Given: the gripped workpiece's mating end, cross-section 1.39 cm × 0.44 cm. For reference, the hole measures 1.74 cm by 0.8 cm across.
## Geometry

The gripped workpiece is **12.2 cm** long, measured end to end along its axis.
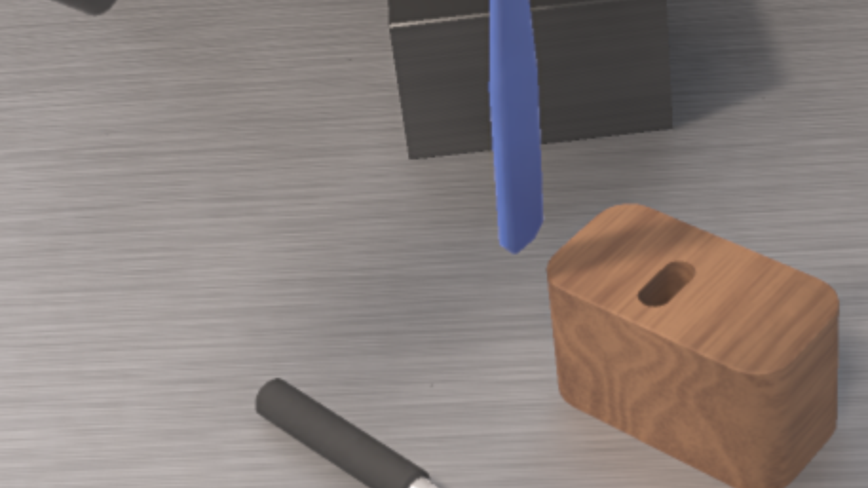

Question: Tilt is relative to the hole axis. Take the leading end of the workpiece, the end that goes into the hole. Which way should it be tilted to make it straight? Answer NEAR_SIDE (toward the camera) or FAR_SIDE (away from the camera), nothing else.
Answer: NEAR_SIDE
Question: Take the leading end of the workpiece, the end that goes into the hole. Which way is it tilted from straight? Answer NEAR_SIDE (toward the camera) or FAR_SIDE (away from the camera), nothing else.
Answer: FAR_SIDE
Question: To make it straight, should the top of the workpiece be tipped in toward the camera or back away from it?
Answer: It should be tipped 2 degrees back away from the camera.
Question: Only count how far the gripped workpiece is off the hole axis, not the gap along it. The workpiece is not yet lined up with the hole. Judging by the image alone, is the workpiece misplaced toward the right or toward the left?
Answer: Toward the left
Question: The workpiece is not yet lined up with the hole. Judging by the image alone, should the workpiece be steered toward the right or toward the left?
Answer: Toward the right
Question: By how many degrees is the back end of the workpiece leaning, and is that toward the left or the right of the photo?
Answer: 3°, toward the right.
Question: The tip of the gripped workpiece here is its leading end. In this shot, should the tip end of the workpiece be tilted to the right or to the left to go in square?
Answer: It should be tilted to the right.
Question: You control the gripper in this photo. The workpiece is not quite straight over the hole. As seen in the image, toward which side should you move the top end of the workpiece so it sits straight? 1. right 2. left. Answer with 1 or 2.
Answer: 2
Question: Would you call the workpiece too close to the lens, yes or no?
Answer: No
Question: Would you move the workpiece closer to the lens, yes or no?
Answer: Yes
